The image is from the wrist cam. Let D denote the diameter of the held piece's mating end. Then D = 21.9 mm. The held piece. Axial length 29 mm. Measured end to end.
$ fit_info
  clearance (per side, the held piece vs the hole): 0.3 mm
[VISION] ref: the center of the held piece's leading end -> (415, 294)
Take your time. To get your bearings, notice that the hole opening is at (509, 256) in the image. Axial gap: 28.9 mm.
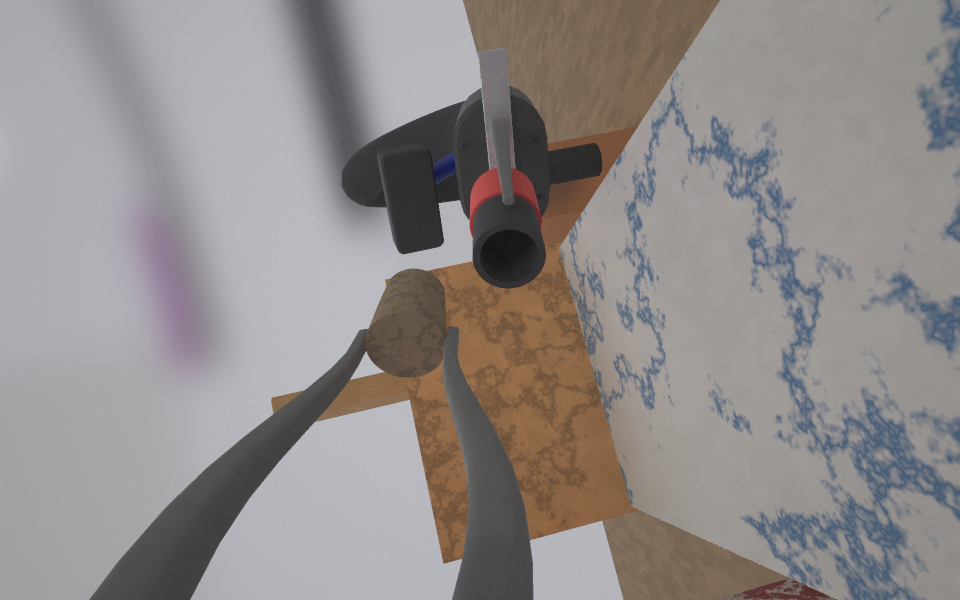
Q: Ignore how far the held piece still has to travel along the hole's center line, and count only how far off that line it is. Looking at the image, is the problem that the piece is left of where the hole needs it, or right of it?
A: It's left of it.
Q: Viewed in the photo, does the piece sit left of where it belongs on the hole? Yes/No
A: Yes
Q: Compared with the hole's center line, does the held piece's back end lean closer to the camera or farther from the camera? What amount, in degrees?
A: 0°
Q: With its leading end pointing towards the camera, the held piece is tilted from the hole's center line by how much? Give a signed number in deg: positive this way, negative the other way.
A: 0
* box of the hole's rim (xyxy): [479, 229, 538, 282]
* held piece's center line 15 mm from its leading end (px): (410, 319)
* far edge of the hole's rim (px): (506, 282)
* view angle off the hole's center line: 27°
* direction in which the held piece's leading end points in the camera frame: [0.00, -0.52, 0.85]
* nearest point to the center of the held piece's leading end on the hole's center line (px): (513, 295)
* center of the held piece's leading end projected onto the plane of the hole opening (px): (423, 255)
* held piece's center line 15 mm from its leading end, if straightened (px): (410, 319)
